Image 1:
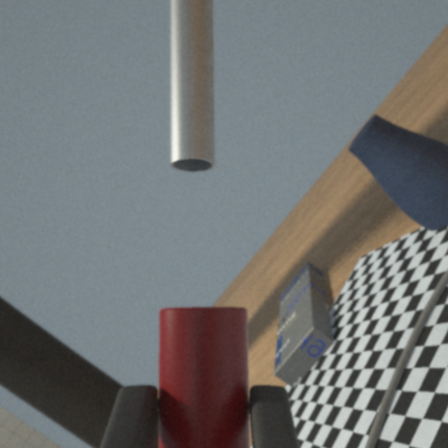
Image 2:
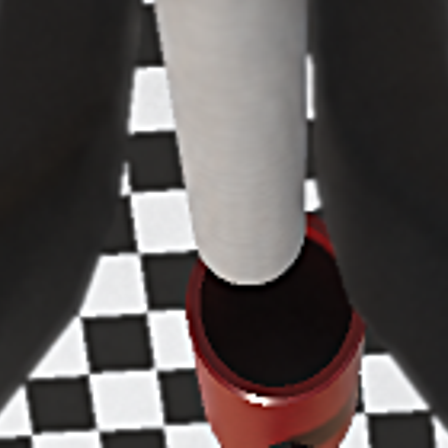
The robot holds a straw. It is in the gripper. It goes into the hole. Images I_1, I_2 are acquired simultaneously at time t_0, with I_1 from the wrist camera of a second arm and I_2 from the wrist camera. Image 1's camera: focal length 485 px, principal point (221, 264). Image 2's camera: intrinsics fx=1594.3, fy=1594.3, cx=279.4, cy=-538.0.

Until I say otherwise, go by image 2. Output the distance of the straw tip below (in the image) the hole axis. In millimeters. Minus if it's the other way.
1.6
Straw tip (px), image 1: (192, 165)
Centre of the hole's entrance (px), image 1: (203, 308)
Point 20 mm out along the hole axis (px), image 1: (202, 200)
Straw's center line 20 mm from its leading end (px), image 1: (192, 66)
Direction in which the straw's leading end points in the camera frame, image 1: [0.01, 0.99, -0.12]
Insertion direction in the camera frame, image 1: [0.01, 0.99, -0.12]
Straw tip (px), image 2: (249, 223)
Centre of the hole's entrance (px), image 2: (276, 300)
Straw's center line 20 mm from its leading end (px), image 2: (241, 128)
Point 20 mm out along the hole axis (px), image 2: (273, 230)
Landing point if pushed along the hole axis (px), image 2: (256, 320)
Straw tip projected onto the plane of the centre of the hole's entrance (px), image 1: (193, 308)
